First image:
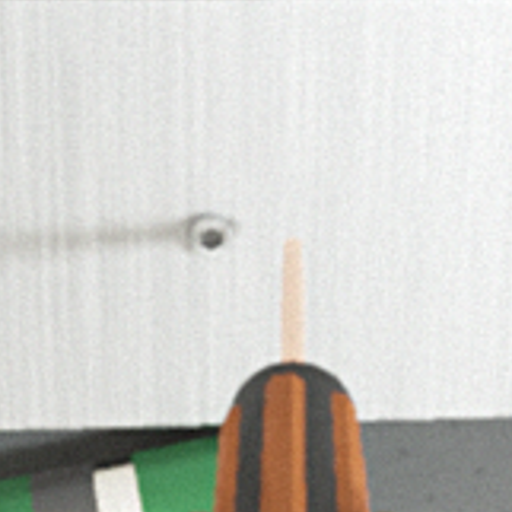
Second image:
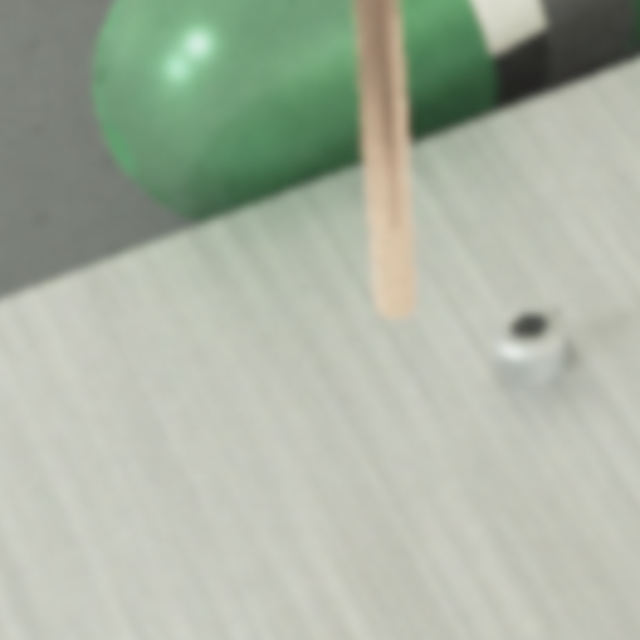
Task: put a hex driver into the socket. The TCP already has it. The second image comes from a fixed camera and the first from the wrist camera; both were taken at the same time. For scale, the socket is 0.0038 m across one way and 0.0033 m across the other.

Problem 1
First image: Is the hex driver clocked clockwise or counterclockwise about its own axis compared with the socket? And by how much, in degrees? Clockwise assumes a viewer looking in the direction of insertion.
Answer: Unclear from this view: somewhere between 10.0° clockwise and 26.0° counterclockwise. A closer look or another angle would help.
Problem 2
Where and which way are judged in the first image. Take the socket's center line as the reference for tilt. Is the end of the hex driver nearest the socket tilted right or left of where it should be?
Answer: right
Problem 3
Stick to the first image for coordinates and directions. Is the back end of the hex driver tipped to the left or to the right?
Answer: left
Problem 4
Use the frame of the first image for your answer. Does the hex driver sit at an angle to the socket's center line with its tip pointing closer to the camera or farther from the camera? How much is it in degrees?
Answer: 2.1° farther
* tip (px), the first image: (292, 246)
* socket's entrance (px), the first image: (211, 239)
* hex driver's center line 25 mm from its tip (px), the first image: (292, 296)
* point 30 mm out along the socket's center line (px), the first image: (228, 298)
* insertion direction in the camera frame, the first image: [-0.11, -0.34, 0.93]
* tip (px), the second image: (396, 308)
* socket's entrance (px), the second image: (529, 326)
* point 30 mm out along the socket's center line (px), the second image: (482, 60)
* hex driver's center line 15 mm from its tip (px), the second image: (387, 167)
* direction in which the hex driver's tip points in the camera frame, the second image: [-0.07, 0.77, 0.64]
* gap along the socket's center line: 0.009 m
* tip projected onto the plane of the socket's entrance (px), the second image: (413, 386)
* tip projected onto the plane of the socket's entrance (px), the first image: (285, 229)
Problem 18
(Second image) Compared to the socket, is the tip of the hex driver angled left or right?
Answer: Left.
